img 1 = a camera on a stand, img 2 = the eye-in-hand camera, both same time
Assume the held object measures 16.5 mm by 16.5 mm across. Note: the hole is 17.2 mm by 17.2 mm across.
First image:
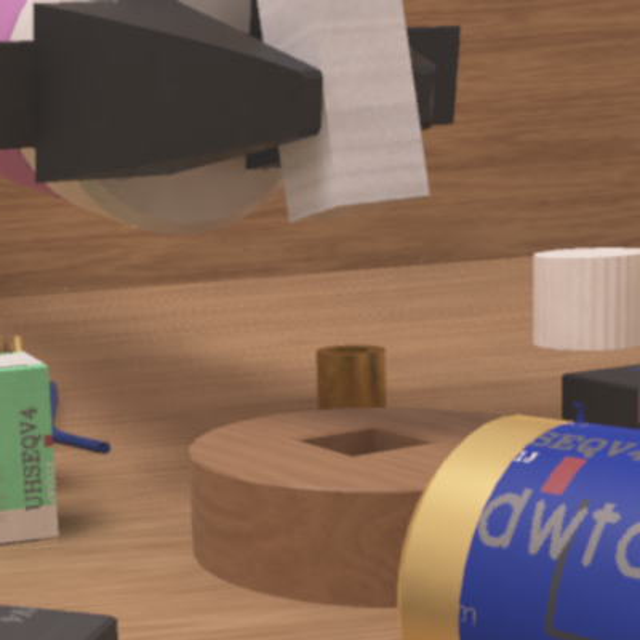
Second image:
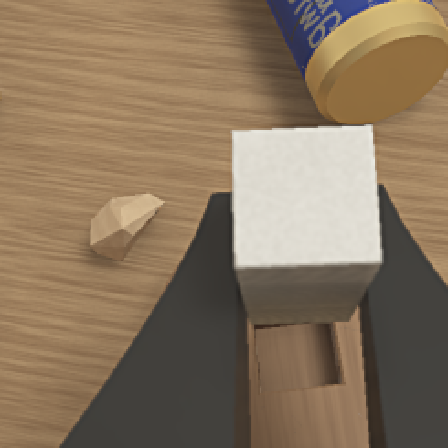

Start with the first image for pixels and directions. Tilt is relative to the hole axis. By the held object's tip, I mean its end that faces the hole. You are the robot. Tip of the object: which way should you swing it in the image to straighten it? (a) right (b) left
b

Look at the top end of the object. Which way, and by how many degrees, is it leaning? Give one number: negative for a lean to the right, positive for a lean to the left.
+7°

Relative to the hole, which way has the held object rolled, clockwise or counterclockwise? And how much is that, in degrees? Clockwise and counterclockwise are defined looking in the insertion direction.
5 deg clockwise

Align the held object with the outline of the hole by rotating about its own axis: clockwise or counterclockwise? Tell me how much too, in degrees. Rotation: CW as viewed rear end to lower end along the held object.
5 deg counterclockwise

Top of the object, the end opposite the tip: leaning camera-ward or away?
Away
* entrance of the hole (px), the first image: [363, 439]
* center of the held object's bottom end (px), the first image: [357, 209]
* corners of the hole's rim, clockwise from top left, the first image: [292, 438], [373, 425], [438, 441], [353, 455]
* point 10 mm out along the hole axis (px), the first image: [362, 382]
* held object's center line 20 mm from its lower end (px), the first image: [340, 91]
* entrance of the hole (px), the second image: [296, 347]
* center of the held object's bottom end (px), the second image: [297, 274]
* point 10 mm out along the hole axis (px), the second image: [295, 333]
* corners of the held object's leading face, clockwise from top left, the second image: [247, 229], [343, 226], [349, 321], [250, 325]
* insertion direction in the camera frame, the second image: [0.06, 0.43, 0.90]
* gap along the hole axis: 40 mm
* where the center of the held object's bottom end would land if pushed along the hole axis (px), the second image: [299, 345]
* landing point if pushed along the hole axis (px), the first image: [362, 440]
